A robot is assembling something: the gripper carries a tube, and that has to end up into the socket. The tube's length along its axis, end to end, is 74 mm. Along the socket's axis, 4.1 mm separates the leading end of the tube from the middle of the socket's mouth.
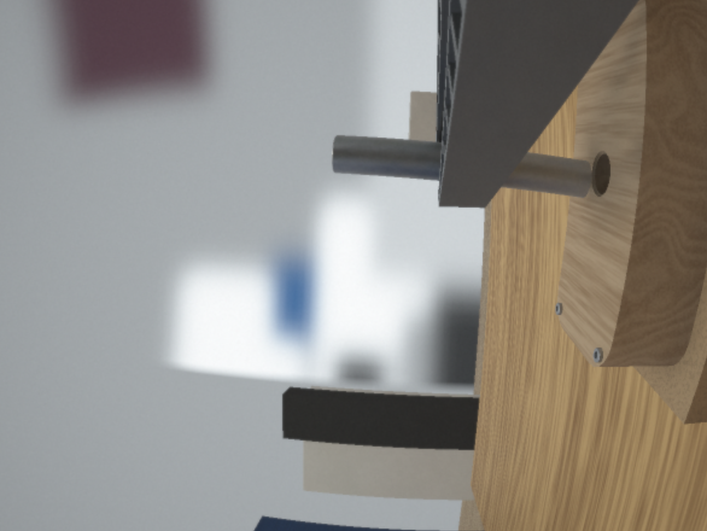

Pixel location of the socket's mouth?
(600, 173)
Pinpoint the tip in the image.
(584, 179)
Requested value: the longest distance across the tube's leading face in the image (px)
37
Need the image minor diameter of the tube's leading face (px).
13
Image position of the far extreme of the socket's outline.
(592, 172)
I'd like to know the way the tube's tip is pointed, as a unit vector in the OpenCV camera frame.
[0.99, 0.09, -0.06]
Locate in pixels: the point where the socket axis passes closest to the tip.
(588, 172)
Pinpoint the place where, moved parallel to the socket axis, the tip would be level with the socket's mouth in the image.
(596, 180)
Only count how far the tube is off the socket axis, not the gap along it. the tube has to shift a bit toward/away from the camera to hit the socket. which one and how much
toward, 2.6 mm
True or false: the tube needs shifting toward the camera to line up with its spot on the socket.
True
